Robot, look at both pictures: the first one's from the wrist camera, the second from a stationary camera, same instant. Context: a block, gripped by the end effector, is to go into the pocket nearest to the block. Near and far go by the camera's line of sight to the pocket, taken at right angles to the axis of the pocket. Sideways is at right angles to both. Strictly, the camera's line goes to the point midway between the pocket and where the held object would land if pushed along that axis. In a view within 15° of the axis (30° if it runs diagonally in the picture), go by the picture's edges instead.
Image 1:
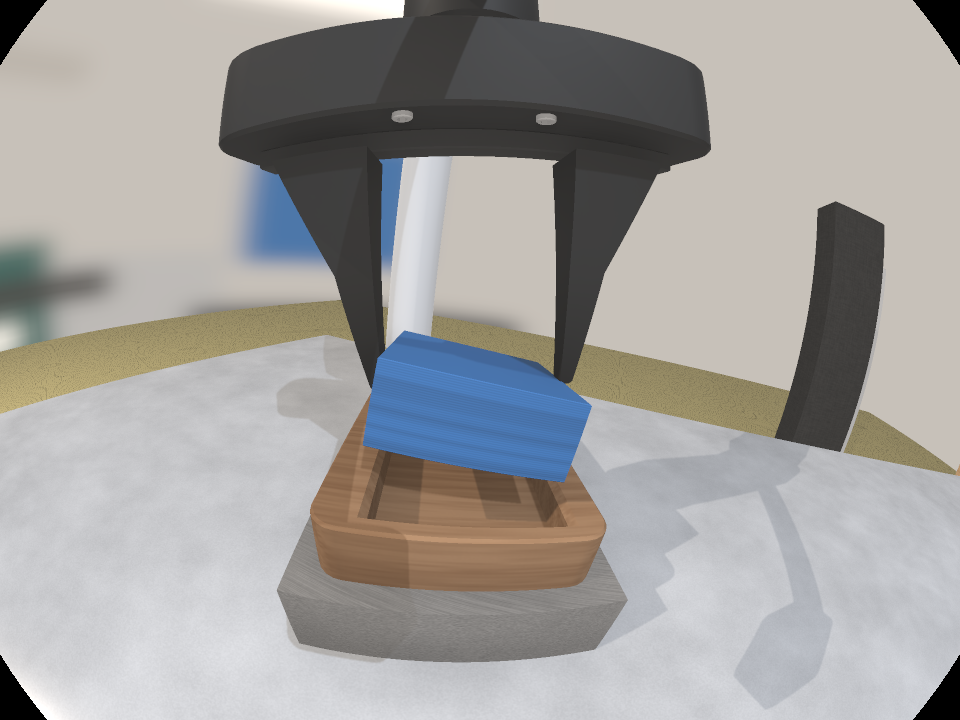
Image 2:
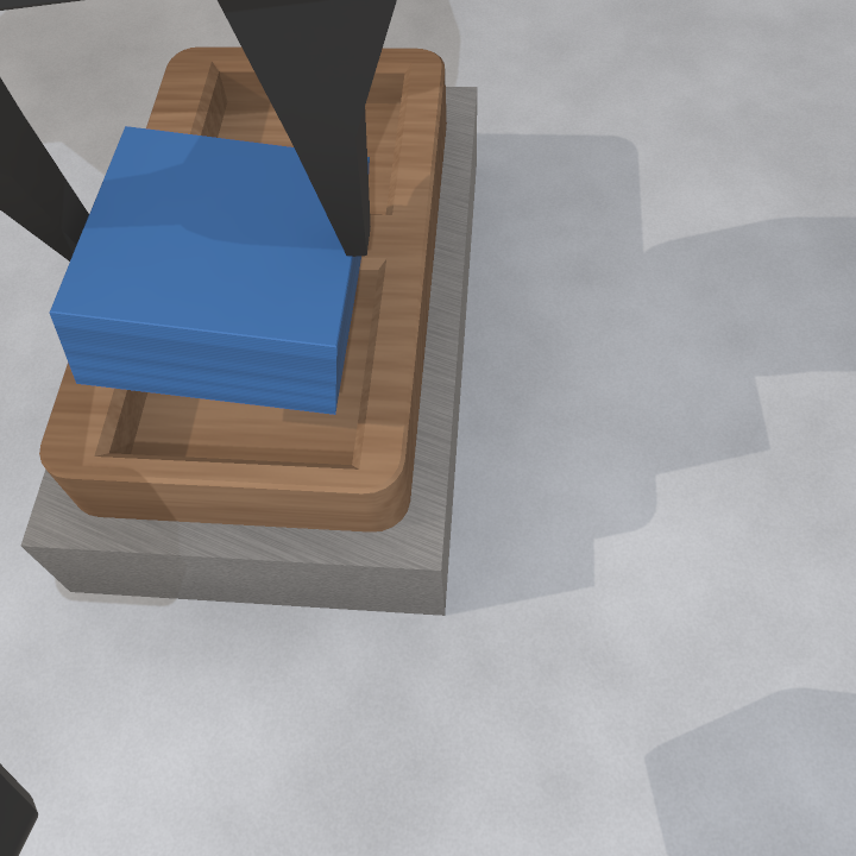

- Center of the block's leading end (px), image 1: (461, 428)
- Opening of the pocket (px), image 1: (465, 467)
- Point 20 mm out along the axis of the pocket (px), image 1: (473, 409)
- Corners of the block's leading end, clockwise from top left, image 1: (391, 387), (522, 415), (564, 483), (362, 445)
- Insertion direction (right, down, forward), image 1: [-0.12, 0.96, 0.25]
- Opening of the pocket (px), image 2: (248, 351)
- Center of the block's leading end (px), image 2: (232, 302)
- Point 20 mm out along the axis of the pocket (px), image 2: (228, 295)
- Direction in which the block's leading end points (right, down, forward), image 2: [-0.08, 0.55, 0.83]
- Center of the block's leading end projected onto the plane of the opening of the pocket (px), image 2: (243, 333)
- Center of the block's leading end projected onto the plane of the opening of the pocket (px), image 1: (458, 458)
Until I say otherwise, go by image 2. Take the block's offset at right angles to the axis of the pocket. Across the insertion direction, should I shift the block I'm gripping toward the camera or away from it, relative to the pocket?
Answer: I should shift it toward the camera.
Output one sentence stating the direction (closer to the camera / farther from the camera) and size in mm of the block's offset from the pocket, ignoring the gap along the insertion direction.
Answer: The block is 5 mm farther from the camera.
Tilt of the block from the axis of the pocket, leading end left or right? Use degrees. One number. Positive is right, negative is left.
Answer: -8
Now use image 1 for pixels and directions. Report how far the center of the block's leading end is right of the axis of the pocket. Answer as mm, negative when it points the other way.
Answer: -3
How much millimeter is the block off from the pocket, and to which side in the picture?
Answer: 3 mm to the left
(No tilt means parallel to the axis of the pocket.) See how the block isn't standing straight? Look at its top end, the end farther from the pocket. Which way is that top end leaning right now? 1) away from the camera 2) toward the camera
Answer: 1
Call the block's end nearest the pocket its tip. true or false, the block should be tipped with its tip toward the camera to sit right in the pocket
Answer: false
